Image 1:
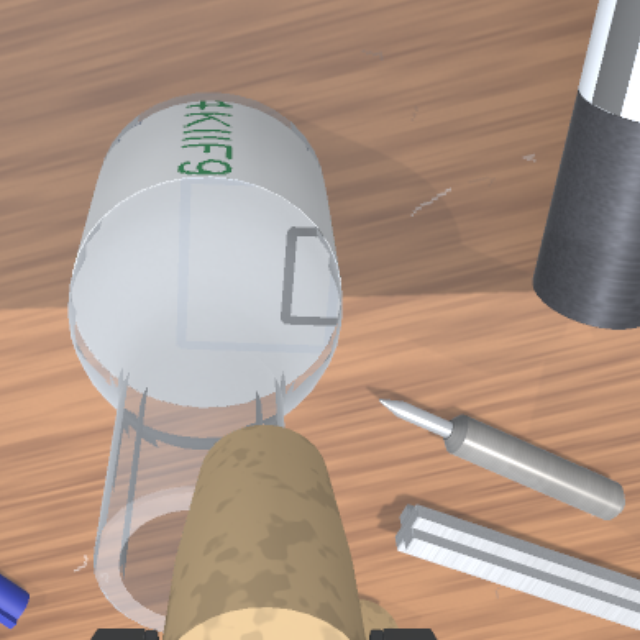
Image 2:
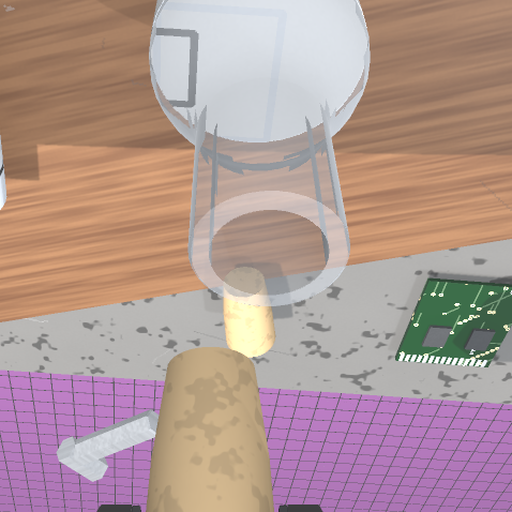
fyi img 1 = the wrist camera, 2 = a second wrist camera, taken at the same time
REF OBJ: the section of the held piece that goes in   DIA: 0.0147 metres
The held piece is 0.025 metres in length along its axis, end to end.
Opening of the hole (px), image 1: [193, 566]
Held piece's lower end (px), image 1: [263, 480]
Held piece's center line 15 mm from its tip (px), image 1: [263, 595]
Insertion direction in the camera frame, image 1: [-0.03, -0.42, 0.91]
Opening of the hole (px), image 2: [268, 254]
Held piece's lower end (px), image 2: [211, 370]
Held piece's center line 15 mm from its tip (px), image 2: [210, 480]
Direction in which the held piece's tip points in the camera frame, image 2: [0.00, -0.72, 0.69]
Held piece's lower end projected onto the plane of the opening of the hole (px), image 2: [212, 335]
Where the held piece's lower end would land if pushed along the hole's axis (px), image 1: [262, 438]
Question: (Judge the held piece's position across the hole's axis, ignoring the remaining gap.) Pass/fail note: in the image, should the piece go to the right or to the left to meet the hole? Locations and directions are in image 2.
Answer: To the right
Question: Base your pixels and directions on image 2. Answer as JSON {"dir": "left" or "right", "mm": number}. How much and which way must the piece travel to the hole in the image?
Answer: {"dir": "right", "mm": 7.7}
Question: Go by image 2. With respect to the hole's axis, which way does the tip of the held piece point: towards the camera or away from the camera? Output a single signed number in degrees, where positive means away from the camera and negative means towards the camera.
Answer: -6
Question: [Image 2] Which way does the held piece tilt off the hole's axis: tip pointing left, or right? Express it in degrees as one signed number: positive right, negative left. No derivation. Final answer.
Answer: -1
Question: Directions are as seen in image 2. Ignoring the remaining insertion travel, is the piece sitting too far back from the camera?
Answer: Yes.
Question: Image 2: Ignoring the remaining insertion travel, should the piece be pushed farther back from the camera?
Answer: No.
